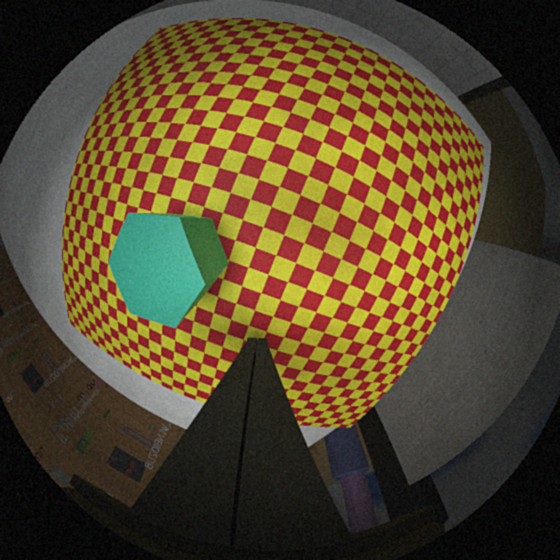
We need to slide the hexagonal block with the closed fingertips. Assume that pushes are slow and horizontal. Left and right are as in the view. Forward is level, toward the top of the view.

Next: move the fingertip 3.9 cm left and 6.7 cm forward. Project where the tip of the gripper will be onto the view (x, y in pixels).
(186, 244)

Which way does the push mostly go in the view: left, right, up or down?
up

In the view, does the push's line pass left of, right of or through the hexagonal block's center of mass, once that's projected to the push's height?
Right of it

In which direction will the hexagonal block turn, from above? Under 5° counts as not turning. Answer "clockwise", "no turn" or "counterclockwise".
counterclockwise
